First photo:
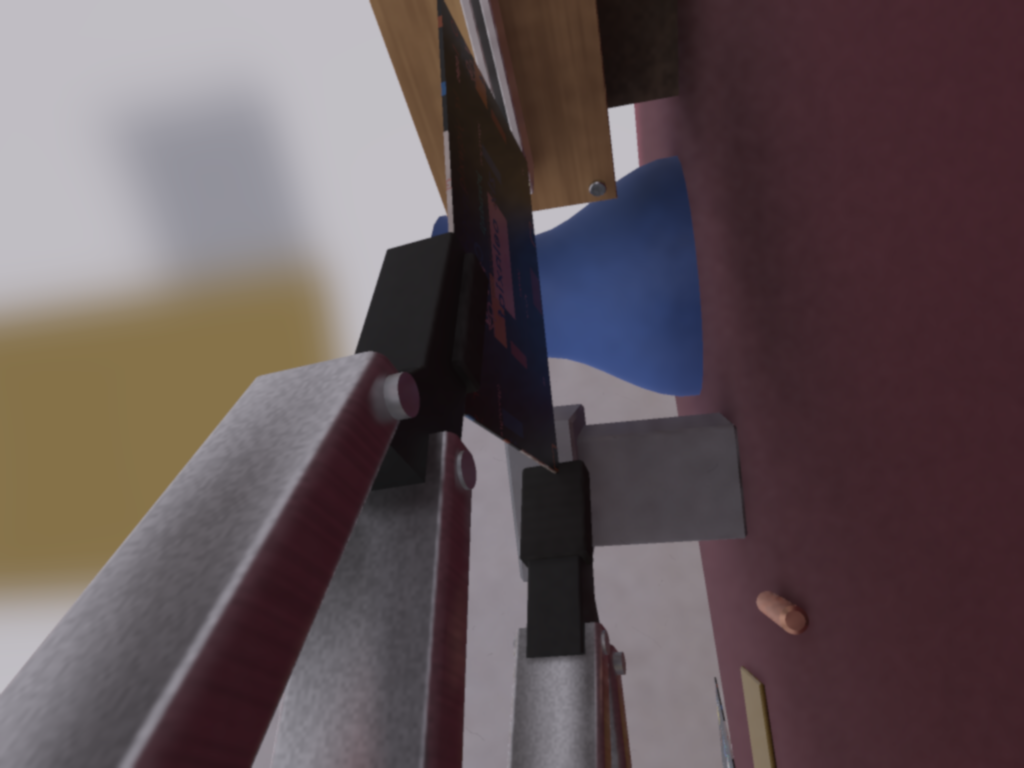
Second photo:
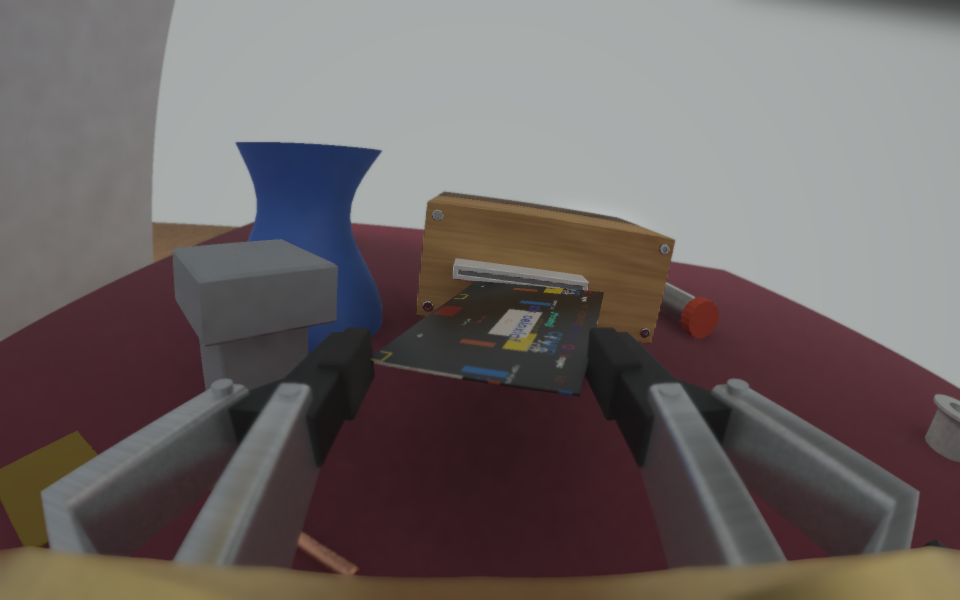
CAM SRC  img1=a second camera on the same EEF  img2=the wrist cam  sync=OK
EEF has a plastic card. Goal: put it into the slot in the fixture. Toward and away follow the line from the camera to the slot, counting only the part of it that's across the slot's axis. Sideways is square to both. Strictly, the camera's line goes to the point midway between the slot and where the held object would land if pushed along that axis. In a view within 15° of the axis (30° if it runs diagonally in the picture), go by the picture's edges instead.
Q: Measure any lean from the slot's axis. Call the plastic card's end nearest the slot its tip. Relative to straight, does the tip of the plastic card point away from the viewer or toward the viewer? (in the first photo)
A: toward

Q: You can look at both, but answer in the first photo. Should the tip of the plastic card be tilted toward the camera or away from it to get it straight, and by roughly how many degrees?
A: Away from the camera, 17°

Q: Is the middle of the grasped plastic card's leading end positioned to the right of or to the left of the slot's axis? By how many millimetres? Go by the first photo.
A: left, 2.3 mm

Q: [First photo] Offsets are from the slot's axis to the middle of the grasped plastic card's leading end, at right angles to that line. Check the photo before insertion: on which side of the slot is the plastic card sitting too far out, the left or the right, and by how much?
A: The left, 2.3 mm

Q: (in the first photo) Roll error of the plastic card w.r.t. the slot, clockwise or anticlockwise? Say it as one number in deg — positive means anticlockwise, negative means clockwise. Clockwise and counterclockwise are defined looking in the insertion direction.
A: 8

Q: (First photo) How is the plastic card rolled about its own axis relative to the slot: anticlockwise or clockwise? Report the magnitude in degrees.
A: anticlockwise, 8 degrees

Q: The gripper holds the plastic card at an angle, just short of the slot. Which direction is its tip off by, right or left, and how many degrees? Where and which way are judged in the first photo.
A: Left, 8 degrees

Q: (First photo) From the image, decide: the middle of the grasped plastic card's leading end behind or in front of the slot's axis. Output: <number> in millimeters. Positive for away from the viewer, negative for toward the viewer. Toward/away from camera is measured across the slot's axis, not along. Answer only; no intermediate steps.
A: -5.7

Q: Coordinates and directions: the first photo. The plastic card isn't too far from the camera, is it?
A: No, it isn't.
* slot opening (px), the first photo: (498, 96)
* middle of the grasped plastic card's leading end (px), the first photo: (489, 91)
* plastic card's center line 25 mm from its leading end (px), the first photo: (496, 180)
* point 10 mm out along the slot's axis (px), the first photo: (496, 118)
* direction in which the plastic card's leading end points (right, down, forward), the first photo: [-0.08, -0.94, 0.34]
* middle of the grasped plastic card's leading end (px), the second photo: (538, 287)
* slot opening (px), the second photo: (521, 280)
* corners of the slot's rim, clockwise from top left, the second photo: (459, 270), (582, 286), (581, 290), (458, 274)
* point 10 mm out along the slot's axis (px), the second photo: (524, 286)
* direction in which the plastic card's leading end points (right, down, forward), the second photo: [0.32, -0.27, 0.91]
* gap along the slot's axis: 8.8 mm
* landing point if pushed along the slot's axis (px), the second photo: (535, 281)
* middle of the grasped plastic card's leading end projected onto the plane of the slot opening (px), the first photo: (491, 72)
